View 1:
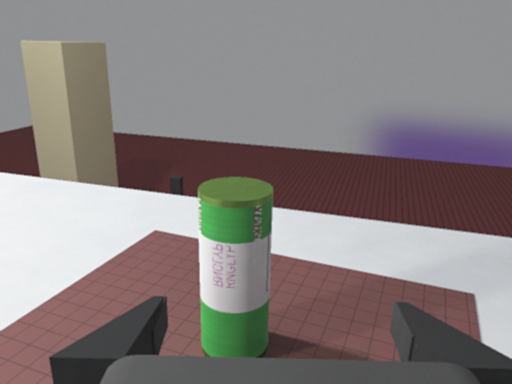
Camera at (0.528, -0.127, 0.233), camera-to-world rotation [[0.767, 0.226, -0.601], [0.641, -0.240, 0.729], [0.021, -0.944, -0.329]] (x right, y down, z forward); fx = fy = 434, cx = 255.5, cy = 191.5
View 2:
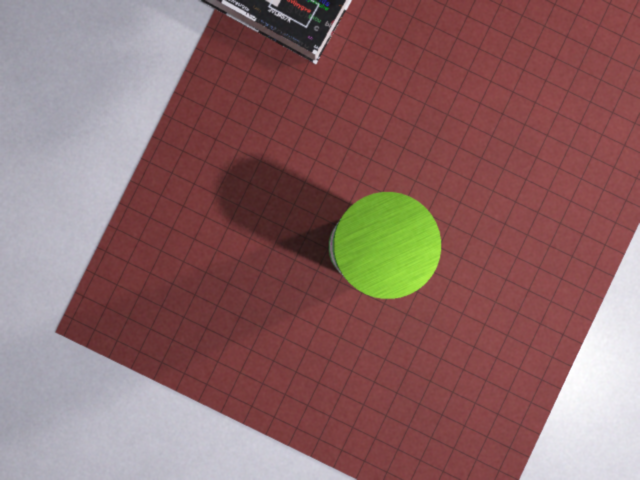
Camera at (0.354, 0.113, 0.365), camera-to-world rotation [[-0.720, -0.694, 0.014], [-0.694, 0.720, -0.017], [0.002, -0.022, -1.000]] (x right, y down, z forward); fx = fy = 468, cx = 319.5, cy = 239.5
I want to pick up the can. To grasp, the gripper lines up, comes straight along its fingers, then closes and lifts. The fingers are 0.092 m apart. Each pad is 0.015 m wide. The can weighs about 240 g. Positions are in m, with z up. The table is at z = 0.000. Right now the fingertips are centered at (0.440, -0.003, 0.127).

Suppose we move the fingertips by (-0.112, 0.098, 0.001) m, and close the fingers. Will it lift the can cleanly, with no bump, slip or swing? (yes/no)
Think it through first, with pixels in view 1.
Open fingertips: (174, 190) and (300, 193)
Their height above the table: 0.128 m
Way in: clear.
The fingers overlap it by 0.034 m from their tips.
Width at the pads: 0.052 m
Once gripped, the pads press on it head-on.
Weight: about 240 g
Center of mass: (235, 271)
The pads can hold that.
Answer: yes

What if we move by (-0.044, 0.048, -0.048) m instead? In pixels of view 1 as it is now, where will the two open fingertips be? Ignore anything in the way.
(186, 314) and (343, 318)

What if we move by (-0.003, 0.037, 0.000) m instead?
(225, 274) and (418, 279)

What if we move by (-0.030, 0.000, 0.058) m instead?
(114, 161) and (339, 167)

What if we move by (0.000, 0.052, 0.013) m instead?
(251, 241) and (439, 245)
